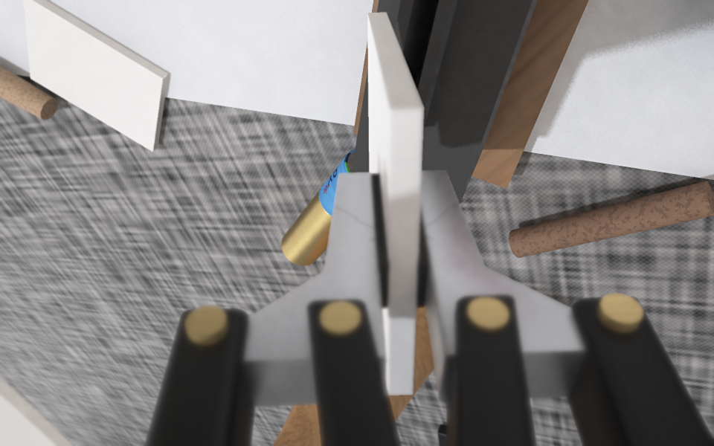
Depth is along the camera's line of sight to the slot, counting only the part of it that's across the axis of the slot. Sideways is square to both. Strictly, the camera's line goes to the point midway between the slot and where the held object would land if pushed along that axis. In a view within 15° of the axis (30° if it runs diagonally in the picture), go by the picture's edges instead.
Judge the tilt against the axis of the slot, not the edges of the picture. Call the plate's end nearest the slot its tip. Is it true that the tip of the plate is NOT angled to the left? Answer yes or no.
no

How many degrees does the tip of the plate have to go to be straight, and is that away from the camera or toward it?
25°, toward the camera

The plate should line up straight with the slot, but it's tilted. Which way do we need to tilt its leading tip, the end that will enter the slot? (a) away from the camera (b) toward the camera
b

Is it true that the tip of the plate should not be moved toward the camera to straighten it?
No

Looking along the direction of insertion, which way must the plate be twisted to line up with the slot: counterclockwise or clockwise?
clockwise

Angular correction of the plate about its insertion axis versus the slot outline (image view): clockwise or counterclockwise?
clockwise

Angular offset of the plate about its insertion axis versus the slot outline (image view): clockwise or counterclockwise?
counterclockwise

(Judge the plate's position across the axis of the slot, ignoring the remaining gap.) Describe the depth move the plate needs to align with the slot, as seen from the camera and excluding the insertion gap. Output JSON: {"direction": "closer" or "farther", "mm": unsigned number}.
{"direction": "closer", "mm": 13.9}
